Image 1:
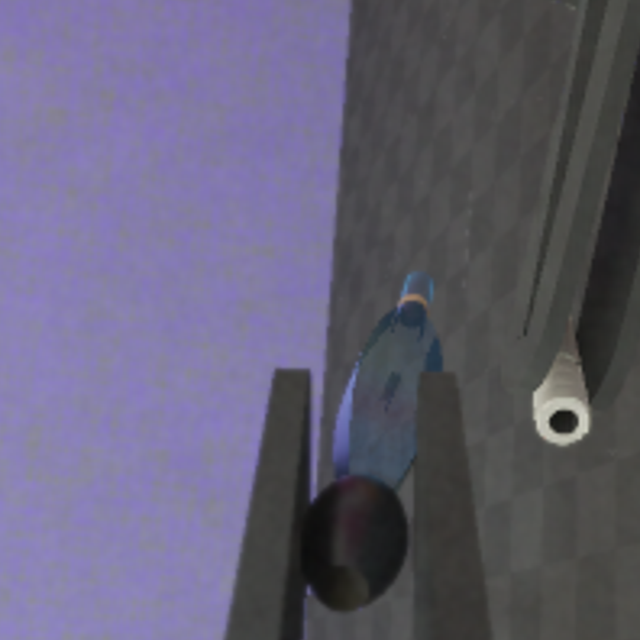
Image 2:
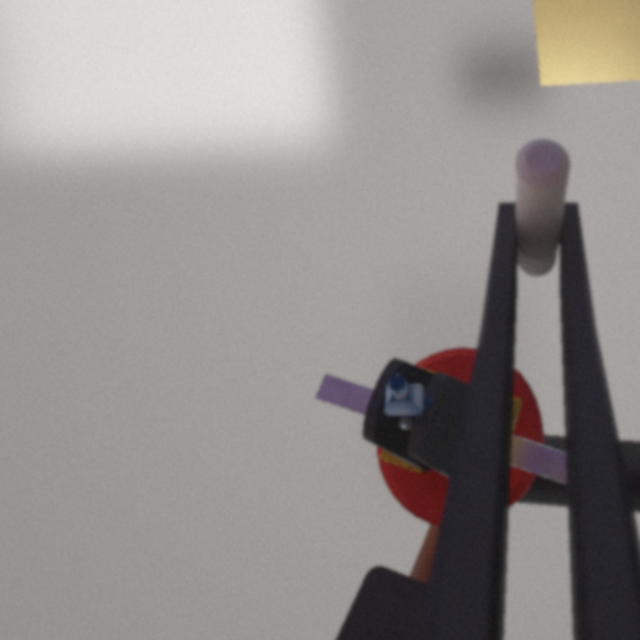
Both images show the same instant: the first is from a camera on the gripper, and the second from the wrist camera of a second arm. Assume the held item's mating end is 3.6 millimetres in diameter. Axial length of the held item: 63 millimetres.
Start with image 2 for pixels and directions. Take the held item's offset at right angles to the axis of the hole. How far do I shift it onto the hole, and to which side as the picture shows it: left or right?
29.2 mm to the right
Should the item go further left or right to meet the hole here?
right
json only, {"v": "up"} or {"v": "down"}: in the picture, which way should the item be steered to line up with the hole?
{"v": "up"}
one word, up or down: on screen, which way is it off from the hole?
down
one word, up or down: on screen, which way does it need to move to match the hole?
up
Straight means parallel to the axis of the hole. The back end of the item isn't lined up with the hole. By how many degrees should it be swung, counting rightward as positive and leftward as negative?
+5°
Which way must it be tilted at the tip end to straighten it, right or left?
left
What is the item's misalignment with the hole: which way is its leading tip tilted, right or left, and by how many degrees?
Right, 5 degrees
